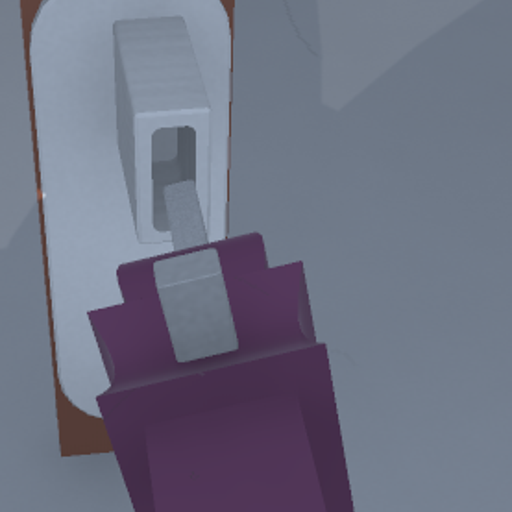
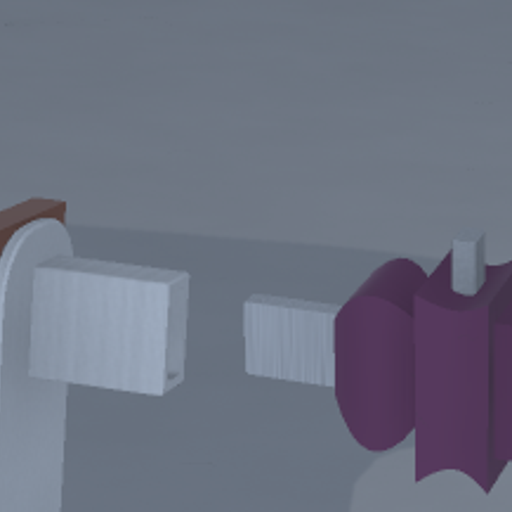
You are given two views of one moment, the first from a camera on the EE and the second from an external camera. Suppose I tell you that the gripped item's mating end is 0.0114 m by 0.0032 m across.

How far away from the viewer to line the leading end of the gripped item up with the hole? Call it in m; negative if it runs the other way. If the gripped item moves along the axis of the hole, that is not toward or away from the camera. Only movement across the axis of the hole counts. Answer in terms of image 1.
0.0015

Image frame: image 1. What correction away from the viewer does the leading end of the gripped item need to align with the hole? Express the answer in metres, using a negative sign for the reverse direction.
0.0015

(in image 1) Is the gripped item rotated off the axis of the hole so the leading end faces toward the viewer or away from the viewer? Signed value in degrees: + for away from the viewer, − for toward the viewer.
0

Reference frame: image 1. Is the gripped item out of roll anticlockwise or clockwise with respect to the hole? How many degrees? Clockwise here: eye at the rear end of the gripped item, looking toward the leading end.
Anticlockwise, 12°
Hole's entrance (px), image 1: [173, 180]
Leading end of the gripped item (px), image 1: [189, 226]
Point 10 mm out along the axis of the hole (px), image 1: [187, 233]
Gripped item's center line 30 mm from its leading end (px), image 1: [227, 424]
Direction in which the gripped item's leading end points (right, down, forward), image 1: [-0.11, -0.73, 0.68]
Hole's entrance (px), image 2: [176, 334]
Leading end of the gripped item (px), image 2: [249, 333]
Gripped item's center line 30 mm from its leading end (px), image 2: [447, 362]
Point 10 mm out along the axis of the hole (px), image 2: [241, 343]
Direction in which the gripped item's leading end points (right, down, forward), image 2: [-0.96, -0.09, 0.25]
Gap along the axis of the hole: 0.0110 m
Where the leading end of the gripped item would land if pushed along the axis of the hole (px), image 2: [177, 323]
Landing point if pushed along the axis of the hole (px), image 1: [174, 168]

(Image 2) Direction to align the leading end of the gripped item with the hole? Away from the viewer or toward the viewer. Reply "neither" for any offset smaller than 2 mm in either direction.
neither

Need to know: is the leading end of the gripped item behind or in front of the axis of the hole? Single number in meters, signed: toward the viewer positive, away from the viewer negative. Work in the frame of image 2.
0.0004
